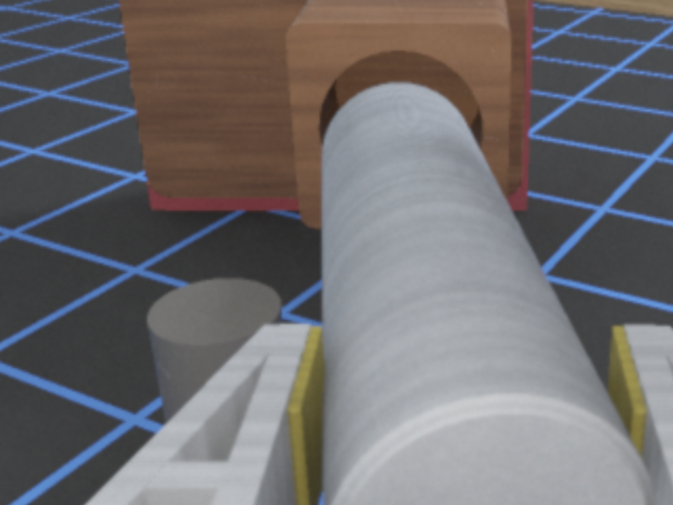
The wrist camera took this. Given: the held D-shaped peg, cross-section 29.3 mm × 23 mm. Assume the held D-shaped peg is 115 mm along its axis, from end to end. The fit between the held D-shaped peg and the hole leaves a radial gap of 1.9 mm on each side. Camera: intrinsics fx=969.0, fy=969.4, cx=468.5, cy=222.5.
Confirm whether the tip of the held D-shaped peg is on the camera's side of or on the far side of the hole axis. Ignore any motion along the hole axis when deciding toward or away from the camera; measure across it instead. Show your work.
Tip at (398,155), hole at (401,130)
Gap along the axis ≈ 8.0 mm
Pushed straight in, it lands at (400,140)
Its miss has a component of 10.0 px away from the camera
Scale that way ≈ 4.65 px/mm
Offset = 10.0 / 4.65 = 2.2 mm
Answer: Far side
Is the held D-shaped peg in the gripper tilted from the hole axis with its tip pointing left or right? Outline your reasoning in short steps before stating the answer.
Tip at (398,155)
50 mm back along its center line: (422,255)
If it were straight, that would be at (375,278)
The difference has a component of 41.9 px right
At about 6.78 px/mm, that's 41.9 / 6.78 = 6.2 mm
Its back end leans asin(6.2 / 50) = 7° that way, so its tip points left
Answer: Left
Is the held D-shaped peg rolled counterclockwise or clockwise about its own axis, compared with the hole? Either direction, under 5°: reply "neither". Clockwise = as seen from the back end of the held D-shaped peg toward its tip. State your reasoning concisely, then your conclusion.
Across its tip, its midline runs from (339,189) to (457,120)
Matched to the hole, that would run from (328,158) to (465,152)
So it's rolled about 29° counterclockwise
Answer: Counterclockwise
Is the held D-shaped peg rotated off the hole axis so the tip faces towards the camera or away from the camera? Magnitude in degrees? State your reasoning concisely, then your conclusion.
Tip at (398,155)
50 mm back along its center line: (422,255)
If it were straight, that would be at (375,278)
The difference has a component of 29.2 px towards the camera
At about 5.98 px/mm, that's 29.2 / 5.98 = 4.9 mm
Its back end leans asin(4.9 / 50) = 6° that way, so its tip points away from the camera
Answer: 6° away
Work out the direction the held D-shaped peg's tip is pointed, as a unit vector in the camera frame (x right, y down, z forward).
[-0.14, -0.36, 0.92]
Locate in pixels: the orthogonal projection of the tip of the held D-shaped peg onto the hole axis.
(398,144)
